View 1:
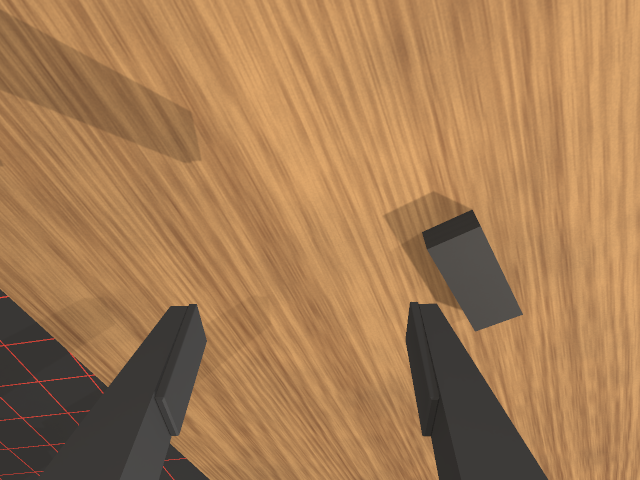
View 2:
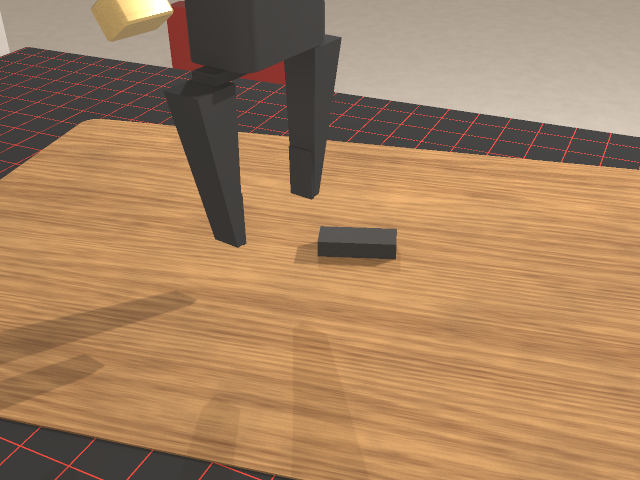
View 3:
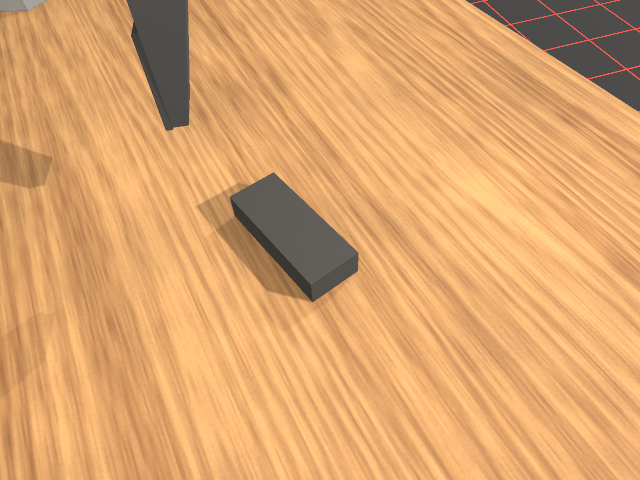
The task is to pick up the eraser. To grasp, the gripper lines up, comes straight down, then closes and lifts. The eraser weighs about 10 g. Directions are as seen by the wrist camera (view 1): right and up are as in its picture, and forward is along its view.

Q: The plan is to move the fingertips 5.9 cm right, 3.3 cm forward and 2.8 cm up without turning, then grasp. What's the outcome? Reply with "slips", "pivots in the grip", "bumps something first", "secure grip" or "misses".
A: secure grip

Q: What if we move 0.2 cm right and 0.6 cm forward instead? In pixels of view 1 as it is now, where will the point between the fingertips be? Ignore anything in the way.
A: (312, 317)

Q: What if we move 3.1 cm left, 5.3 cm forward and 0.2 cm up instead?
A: (235, 294)
